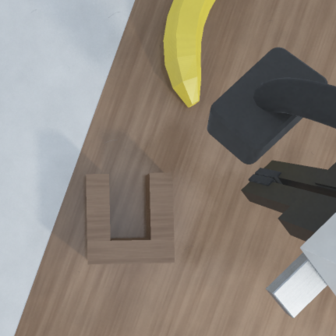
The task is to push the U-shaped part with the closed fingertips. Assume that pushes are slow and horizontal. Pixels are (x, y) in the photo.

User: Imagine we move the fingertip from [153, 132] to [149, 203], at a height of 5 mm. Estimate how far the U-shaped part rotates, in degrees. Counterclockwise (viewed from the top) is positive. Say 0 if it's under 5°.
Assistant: -24
